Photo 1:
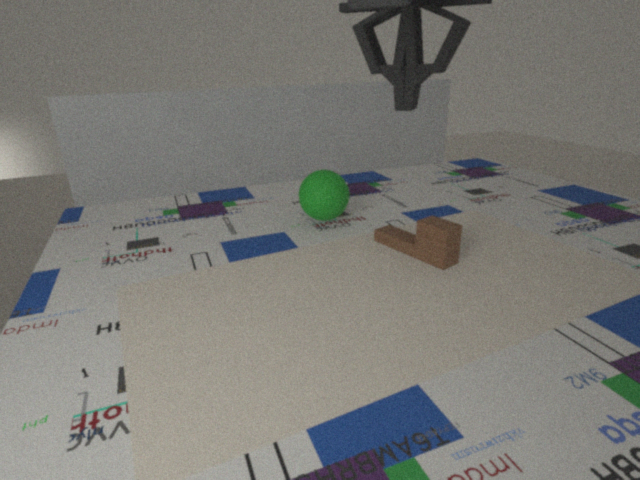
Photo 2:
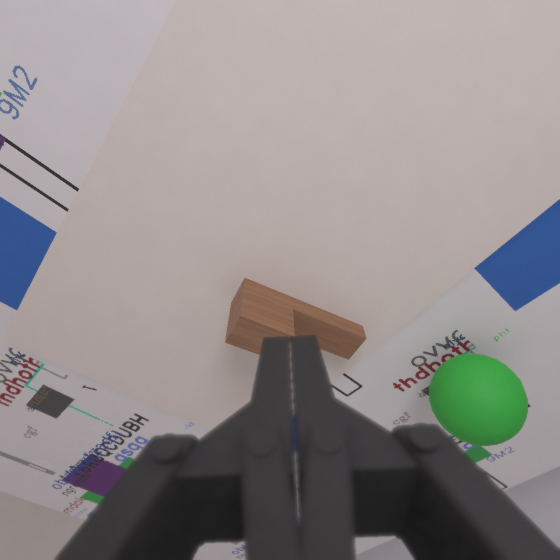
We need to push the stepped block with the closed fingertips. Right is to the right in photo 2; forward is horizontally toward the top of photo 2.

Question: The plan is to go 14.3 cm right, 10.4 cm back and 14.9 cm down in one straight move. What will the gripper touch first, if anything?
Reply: Nothing
